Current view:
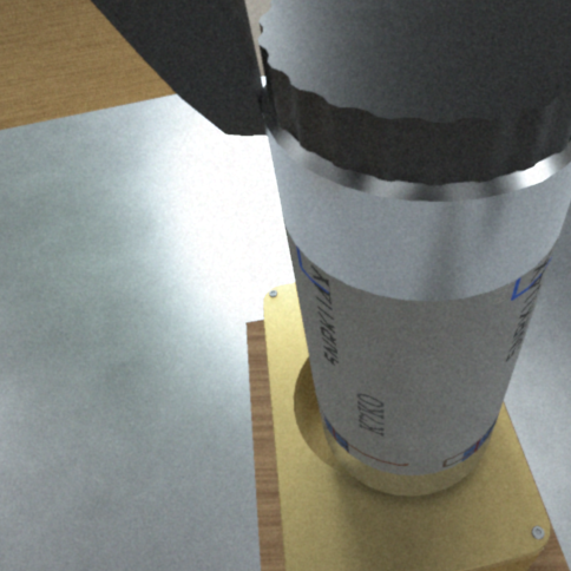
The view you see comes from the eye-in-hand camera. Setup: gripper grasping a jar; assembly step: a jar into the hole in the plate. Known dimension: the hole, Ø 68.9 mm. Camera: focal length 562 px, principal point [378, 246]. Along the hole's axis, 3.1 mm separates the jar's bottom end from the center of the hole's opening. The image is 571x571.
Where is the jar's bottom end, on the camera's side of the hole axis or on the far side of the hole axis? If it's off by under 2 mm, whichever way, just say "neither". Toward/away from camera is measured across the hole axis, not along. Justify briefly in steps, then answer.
Leading end at [406, 409], hole at [379, 392]
Gap along the axis ≈ 3.1 mm
Pushed straight in, it lands at [406, 413]
Its miss has a component of 20.1 px towards the camera
Scale that way ≈ 2.36 px/mm
Offset = 20.1 / 2.36 = 8.5 mm
Final answer: Camera's side

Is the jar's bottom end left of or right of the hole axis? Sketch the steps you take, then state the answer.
Leading end at [406, 409], hole at [379, 392]
Gap along the axis ≈ 3.1 mm
Pushed straight in, it lands at [406, 413]
Its miss has a component of 27.0 px right
Scale that way ≈ 2.54 px/mm
Offset = 27.0 / 2.54 = 10.6 mm
Final answer: Right

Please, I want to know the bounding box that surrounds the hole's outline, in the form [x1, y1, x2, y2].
[293, 321, 466, 480]

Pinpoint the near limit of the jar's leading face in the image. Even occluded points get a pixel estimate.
[407, 491]

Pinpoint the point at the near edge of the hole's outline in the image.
[377, 480]

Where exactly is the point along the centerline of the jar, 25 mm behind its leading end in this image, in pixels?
[408, 377]

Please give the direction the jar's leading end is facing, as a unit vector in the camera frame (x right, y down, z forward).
[0.01, 0.67, 0.74]

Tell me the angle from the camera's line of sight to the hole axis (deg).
28

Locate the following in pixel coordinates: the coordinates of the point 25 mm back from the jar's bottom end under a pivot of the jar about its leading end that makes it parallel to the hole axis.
[408, 376]
